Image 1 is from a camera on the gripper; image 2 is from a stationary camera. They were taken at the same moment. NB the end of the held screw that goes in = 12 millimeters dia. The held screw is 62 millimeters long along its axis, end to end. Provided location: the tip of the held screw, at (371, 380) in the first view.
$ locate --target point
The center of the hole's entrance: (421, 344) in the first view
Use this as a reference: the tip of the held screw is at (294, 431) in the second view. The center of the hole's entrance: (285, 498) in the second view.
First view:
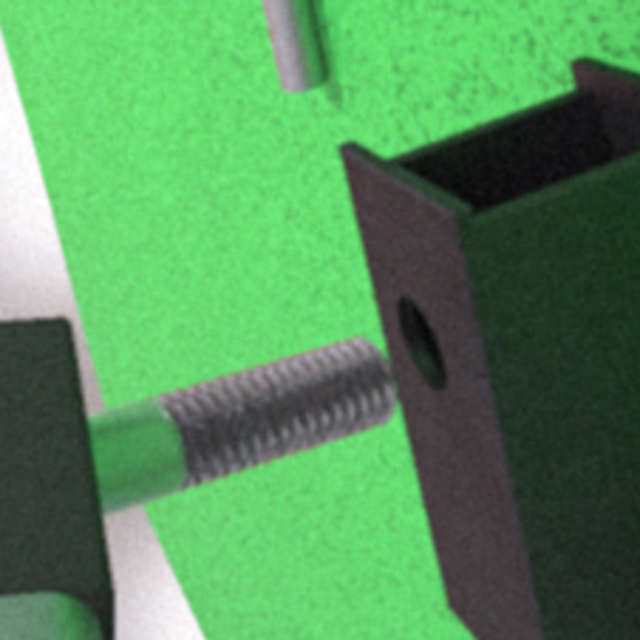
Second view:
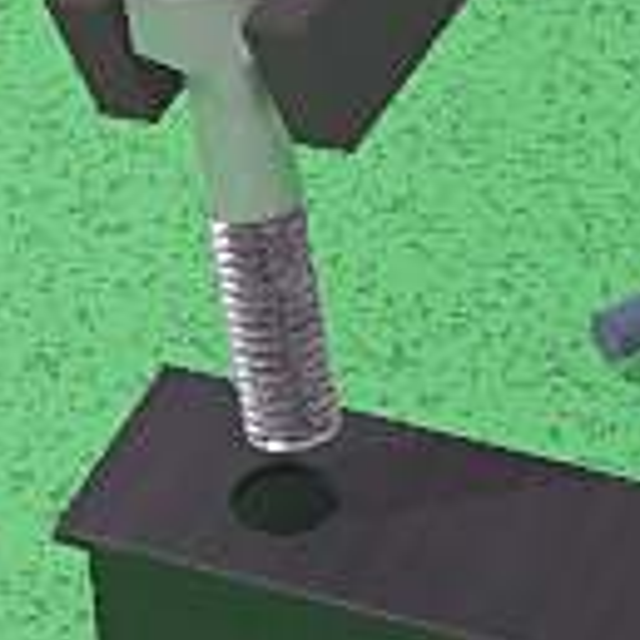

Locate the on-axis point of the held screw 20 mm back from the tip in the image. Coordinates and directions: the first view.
(236, 422)
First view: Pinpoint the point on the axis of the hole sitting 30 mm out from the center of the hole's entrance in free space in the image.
(210, 428)
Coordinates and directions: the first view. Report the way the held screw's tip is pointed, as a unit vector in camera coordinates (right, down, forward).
[0.88, -0.20, 0.43]
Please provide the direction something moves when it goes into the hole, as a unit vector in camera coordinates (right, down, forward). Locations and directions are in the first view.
[0.92, -0.34, 0.18]
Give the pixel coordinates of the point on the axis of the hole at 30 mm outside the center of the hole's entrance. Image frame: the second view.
(271, 309)
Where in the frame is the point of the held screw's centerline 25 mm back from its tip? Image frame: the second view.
(262, 243)
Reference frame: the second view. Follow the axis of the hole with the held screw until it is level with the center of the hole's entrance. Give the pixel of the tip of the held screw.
(298, 484)
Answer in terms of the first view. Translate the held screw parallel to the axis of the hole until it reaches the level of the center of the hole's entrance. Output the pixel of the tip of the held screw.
(432, 355)
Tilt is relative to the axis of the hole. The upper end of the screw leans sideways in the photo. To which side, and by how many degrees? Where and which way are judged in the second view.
Left, 5°
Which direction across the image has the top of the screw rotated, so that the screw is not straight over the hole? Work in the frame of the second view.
Left
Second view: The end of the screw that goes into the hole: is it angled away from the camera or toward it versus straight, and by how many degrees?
Toward the camera, 16°
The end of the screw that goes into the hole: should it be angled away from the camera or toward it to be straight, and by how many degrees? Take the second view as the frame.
Away from the camera, 16°
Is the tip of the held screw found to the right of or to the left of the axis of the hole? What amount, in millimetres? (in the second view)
2 mm right
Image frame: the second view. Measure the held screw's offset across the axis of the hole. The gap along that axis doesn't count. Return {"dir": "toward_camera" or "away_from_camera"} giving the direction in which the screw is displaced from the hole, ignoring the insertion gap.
{"dir": "away_from_camera"}
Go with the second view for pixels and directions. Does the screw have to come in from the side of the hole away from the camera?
Yes
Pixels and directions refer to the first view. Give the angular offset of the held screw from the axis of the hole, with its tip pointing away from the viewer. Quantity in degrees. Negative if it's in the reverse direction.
16
